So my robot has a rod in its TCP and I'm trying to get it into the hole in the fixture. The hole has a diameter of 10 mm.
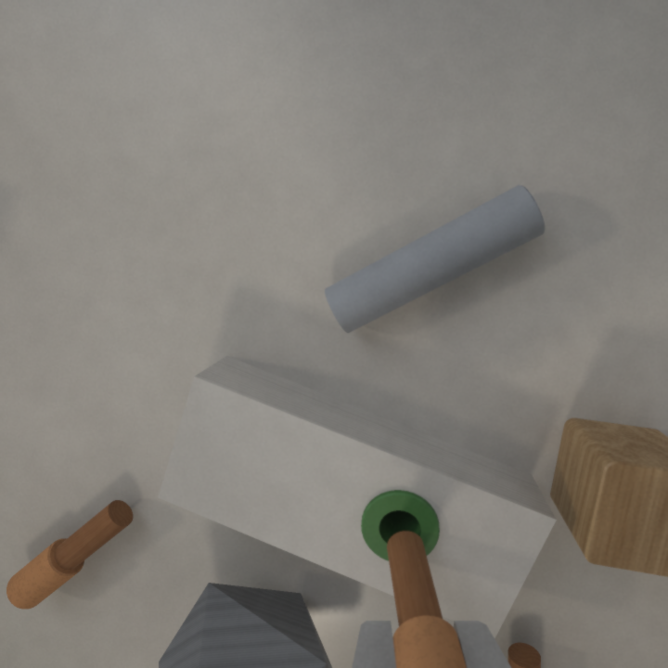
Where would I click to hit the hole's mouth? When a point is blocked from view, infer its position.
(399, 529)
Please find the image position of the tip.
(405, 546)
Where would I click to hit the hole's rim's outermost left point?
(379, 528)
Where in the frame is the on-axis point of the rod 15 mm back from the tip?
(415, 595)
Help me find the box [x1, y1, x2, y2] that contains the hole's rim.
[379, 510, 421, 548]
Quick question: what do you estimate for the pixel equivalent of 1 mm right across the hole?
4.2
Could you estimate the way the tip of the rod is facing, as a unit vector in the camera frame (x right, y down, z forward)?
[0.00, -0.26, 0.96]
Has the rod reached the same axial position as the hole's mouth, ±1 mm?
yes
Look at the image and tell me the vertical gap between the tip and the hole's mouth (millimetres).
1
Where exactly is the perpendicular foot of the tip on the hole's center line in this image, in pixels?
(399, 531)
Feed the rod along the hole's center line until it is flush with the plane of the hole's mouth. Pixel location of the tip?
(405, 544)
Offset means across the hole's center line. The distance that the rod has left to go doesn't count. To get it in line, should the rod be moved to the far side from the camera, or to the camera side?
To the camera side, 4 mm.
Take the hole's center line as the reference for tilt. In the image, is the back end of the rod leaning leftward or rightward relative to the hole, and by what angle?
Rightward, 8°
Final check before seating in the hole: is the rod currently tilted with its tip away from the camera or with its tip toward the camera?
It is tilted with its tip 5° toward the camera.
